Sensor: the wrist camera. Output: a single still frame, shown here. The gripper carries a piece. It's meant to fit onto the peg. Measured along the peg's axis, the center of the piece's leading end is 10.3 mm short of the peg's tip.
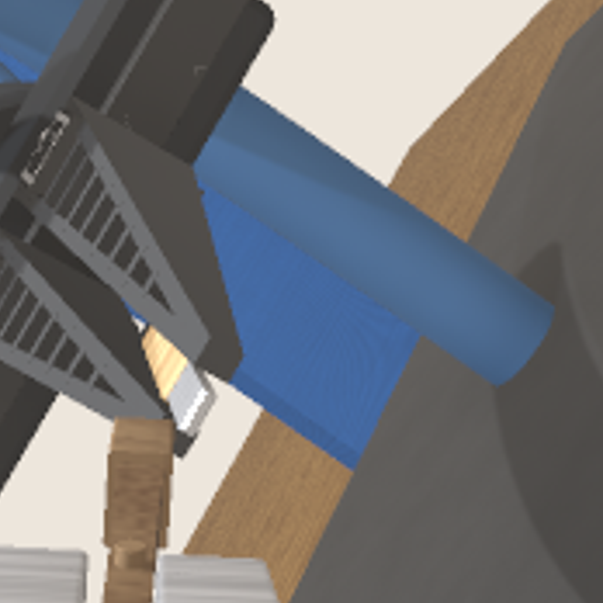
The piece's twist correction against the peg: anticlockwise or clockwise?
The twist correction is clockwise.
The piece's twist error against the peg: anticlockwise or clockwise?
The twist error is anticlockwise.
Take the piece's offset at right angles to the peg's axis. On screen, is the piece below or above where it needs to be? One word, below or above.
below
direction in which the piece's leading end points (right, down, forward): [-0.03, -0.17, 0.99]
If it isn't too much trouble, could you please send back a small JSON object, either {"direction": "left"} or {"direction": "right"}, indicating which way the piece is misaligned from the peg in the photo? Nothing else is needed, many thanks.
{"direction": "left"}
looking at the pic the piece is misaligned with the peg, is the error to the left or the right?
to the left
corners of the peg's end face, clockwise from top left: (204, 390), (216, 397), (193, 436), (181, 429)
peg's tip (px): (198, 413)
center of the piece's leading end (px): (141, 462)
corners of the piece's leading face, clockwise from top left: (114, 415), (175, 419), (168, 509), (108, 505)
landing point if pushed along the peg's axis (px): (137, 442)
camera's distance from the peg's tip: 17.9 cm
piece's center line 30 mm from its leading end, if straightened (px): (159, 538)
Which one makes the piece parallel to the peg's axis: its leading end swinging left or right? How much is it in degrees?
left, 5°
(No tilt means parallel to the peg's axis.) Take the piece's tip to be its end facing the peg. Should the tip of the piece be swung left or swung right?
It should be swung left.
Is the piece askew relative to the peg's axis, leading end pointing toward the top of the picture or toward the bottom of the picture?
up
